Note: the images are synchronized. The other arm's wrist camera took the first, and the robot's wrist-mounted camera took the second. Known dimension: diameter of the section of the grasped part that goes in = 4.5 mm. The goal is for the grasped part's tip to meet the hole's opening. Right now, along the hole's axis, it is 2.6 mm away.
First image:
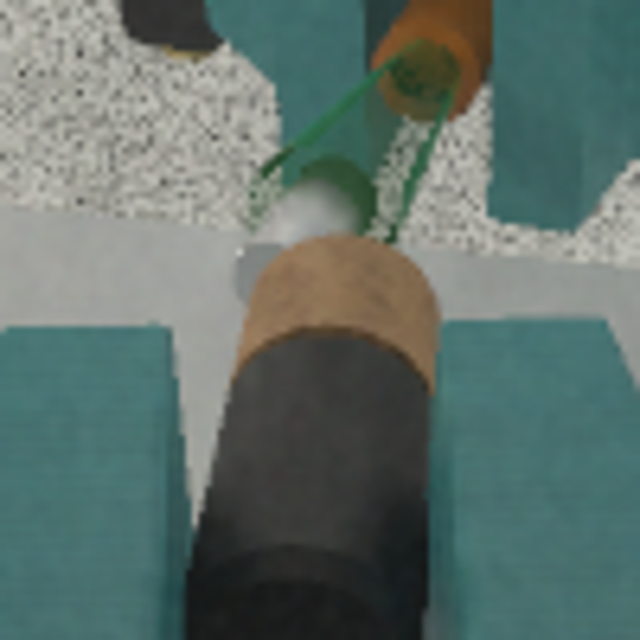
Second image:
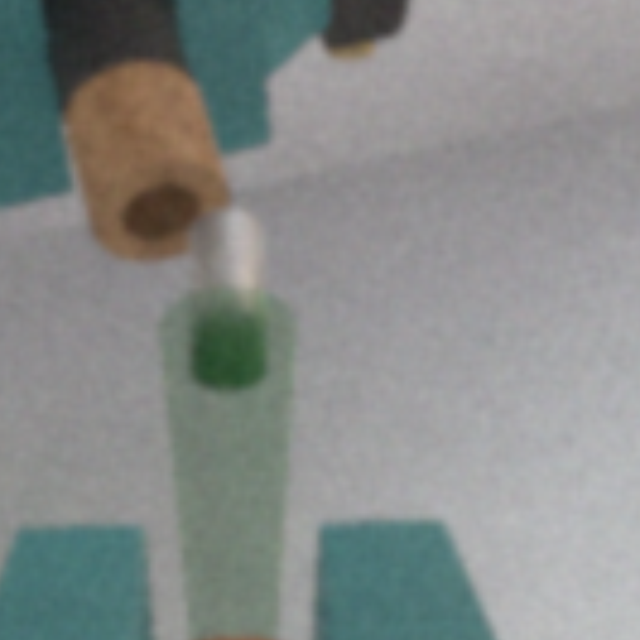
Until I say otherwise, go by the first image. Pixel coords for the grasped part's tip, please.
[274, 283]
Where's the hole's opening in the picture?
[343, 320]
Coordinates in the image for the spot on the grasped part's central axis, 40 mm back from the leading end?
[472, 10]
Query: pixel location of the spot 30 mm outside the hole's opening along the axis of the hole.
[377, 71]
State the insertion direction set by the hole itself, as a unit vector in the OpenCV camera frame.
[-0.06, 0.53, -0.85]
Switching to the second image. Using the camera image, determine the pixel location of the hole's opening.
[161, 213]
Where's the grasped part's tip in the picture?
[226, 232]
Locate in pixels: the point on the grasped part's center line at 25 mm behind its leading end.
[233, 605]
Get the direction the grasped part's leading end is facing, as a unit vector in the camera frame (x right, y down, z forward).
[-0.02, -0.90, 0.44]
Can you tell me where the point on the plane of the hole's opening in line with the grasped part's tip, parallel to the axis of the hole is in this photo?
[216, 199]
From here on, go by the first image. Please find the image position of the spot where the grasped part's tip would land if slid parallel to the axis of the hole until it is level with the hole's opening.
[268, 310]
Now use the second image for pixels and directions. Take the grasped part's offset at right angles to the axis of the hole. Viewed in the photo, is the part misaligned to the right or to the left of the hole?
Right
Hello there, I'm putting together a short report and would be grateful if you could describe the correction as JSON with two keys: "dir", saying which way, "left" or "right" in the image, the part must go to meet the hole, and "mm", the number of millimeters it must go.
{"dir": "left", "mm": 3.5}
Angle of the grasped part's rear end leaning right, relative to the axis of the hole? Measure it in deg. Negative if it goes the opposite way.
-13
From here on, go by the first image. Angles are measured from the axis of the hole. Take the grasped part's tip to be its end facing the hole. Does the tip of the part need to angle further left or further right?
Further right
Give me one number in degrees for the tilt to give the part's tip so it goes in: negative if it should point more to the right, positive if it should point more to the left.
-13°
